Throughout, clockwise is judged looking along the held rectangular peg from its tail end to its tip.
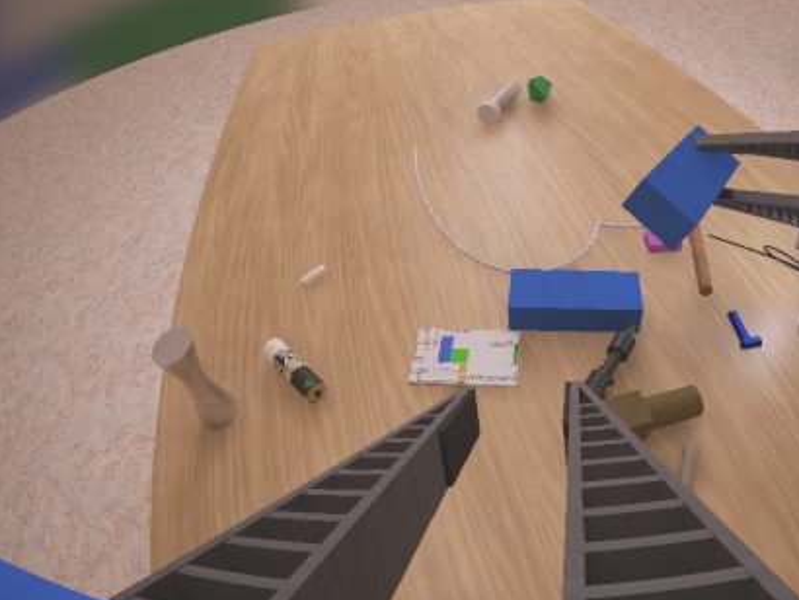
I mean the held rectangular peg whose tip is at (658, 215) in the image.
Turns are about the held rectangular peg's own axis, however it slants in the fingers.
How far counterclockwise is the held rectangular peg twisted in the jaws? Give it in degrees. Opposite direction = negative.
25.3
